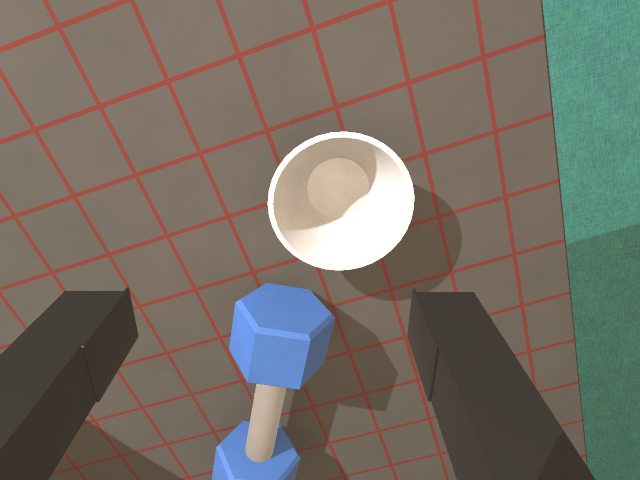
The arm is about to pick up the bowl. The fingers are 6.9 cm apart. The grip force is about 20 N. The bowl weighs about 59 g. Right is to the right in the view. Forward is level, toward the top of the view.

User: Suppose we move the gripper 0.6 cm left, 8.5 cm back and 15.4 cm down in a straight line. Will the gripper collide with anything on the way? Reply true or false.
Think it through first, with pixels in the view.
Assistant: Path of the gripper's tip: [272, 312] to [290, 288]
Height above the table: 20.4 cm to 5.0 cm
Nothing is in the way.
Answer: false
